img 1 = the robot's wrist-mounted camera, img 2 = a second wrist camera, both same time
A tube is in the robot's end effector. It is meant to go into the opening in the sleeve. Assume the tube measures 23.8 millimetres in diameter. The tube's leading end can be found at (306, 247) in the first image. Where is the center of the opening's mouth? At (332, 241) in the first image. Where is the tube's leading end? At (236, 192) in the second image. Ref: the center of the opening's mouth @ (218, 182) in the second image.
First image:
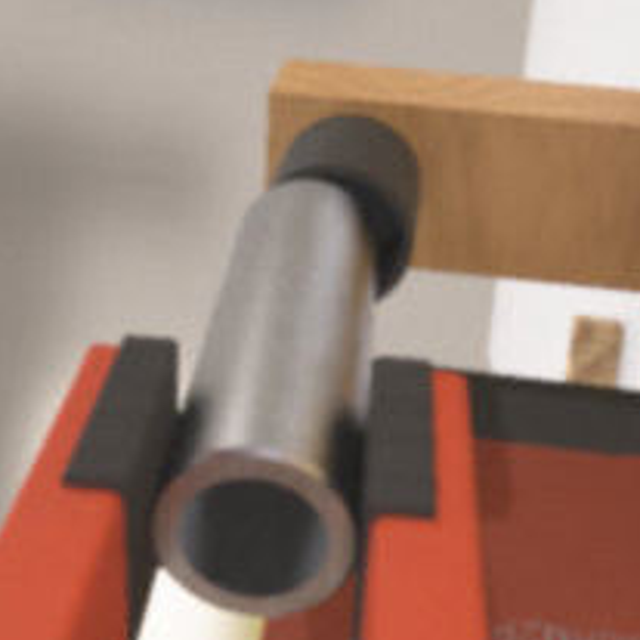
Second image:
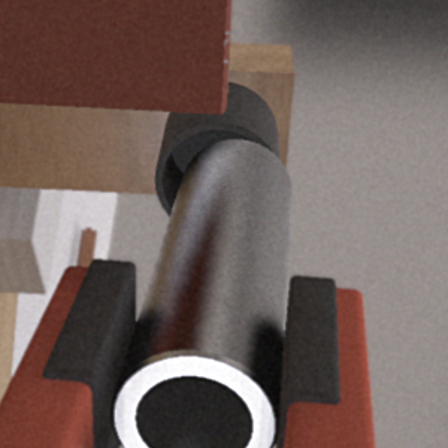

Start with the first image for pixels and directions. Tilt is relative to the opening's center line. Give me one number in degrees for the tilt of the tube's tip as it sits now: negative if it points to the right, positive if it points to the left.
+3.7°
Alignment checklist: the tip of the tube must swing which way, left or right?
right
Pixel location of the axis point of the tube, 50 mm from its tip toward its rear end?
(277, 405)
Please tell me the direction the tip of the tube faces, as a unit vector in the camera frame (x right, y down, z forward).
[0.09, -0.50, 0.86]
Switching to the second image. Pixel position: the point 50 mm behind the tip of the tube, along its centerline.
(213, 317)
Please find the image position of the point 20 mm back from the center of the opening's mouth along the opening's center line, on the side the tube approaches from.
(215, 224)
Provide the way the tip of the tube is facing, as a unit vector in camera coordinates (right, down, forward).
[0.09, -0.50, 0.86]
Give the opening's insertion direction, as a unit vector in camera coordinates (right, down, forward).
[0.02, -0.51, 0.86]
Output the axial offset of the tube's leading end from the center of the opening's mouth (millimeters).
4 mm
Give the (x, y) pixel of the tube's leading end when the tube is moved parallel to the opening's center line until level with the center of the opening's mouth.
(236, 184)
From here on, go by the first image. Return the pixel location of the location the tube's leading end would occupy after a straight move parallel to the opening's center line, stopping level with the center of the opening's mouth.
(309, 238)
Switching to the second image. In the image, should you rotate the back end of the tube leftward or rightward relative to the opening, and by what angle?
Rightward, 3.8°
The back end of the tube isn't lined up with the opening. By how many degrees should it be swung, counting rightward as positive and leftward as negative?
+3.8°
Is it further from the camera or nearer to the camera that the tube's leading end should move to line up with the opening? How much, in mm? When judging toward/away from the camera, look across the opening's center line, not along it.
0 mm
